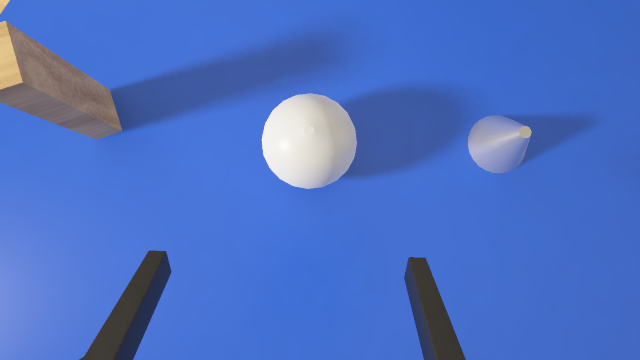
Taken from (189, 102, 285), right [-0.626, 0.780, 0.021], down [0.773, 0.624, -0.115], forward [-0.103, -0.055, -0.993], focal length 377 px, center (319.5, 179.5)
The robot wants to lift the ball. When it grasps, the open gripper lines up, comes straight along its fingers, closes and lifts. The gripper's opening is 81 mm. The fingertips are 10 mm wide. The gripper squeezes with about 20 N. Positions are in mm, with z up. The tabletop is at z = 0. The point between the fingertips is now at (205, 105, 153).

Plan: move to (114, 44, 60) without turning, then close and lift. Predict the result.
The fingers miss it, and close on air.

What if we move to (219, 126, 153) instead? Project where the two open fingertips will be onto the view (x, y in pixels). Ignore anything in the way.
(188, 336) and (430, 341)

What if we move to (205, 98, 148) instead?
(159, 247) and (386, 253)

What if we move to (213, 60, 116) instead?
(111, 202) and (294, 207)

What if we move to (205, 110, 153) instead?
(179, 270) and (416, 276)

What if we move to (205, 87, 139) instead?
(147, 228) and (360, 234)

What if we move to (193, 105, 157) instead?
(188, 234) and (430, 240)
